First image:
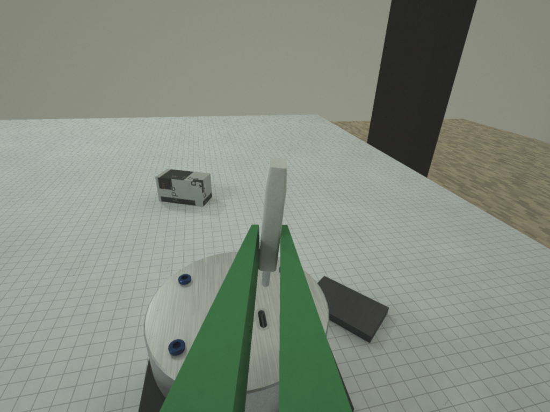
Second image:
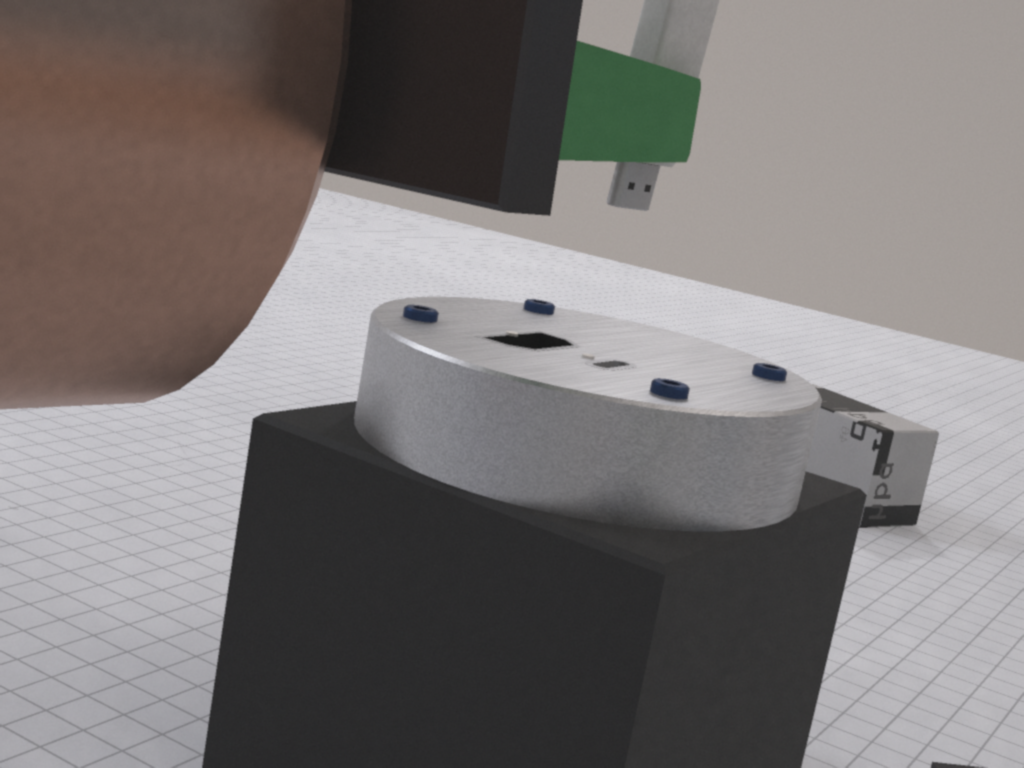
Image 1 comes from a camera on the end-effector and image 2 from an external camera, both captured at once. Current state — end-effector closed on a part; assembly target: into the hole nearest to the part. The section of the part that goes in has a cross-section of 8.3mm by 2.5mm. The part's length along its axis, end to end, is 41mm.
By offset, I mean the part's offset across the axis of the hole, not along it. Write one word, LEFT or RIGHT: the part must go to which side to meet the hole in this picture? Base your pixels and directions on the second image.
RIGHT
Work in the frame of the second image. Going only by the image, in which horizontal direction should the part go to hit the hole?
Rightward
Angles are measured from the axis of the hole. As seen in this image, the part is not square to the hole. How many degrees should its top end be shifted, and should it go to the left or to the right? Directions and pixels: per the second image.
4 degrees, to the left
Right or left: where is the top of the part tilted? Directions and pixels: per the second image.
right
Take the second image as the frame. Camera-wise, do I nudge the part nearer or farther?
farther
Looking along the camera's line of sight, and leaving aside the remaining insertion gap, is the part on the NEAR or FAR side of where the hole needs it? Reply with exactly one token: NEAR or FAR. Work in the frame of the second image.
NEAR
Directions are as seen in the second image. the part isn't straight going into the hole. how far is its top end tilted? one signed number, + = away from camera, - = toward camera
-2°
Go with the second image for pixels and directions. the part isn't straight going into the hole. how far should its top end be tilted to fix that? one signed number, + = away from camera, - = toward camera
+2°
